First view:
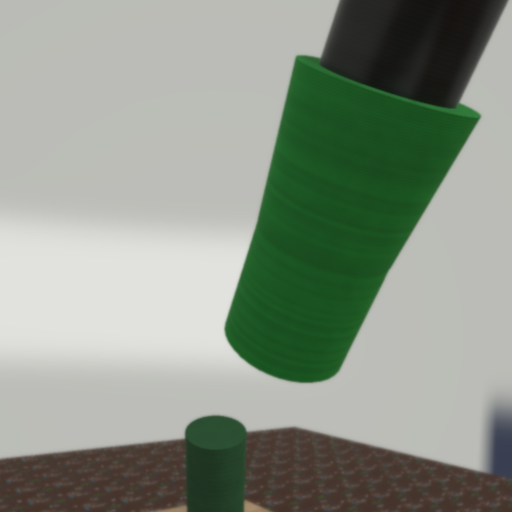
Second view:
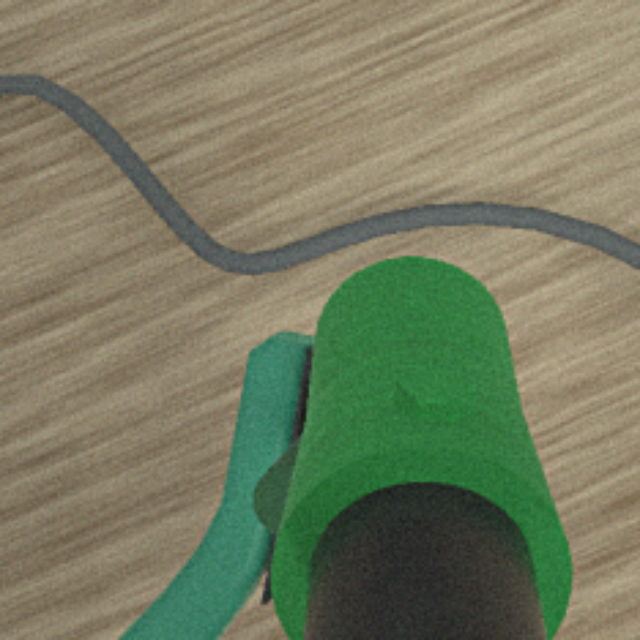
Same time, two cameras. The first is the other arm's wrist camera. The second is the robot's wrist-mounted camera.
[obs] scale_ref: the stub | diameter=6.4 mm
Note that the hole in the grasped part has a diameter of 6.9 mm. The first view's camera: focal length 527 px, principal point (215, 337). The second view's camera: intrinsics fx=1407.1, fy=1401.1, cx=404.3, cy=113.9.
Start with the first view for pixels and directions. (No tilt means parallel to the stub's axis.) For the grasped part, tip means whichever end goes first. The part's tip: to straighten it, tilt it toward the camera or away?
Toward, by 10.7°.
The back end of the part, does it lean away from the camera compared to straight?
No
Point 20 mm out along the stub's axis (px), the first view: (216, 239)
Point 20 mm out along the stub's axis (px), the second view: (211, 593)
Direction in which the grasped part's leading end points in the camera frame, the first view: [-0.24, 0.79, 0.56]
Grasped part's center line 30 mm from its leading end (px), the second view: (421, 560)
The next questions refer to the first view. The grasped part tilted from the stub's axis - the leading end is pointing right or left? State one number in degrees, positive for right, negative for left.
-14.9
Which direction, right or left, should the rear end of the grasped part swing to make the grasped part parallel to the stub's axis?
Left
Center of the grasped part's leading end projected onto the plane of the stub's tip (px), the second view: (416, 336)
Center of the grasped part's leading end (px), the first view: (282, 343)
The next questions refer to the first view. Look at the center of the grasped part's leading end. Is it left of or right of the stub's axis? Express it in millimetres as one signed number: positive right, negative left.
7.4
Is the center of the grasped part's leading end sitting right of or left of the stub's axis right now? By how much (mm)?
Right, 7.4 mm
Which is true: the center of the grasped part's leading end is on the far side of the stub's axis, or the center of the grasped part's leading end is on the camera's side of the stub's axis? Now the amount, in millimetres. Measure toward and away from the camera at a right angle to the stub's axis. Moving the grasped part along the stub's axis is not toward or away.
Far side, 17.5 mm
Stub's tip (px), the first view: (215, 431)
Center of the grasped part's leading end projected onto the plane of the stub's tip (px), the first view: (281, 361)
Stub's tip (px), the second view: (287, 502)
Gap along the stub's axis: 2.6 mm
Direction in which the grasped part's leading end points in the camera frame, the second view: [-0.02, -0.30, 0.95]
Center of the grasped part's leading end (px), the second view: (411, 343)
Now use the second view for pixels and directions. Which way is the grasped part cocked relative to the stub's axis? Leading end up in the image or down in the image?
Up
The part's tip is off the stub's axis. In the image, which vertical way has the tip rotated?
Up
